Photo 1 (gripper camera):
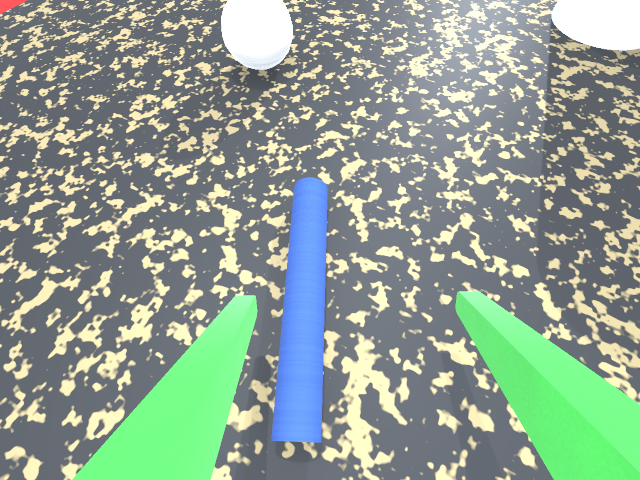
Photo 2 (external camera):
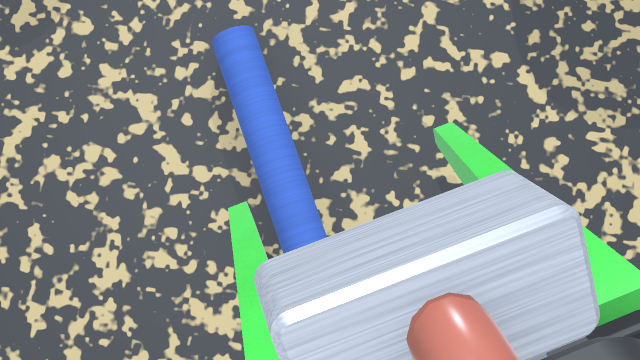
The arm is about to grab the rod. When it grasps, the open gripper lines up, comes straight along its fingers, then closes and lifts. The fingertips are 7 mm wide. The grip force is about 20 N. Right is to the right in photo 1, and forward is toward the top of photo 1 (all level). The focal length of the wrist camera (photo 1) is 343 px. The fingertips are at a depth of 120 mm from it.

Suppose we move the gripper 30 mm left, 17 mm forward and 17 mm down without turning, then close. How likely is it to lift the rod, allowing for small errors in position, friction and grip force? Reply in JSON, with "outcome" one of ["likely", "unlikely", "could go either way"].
{"outcome": "could go either way"}
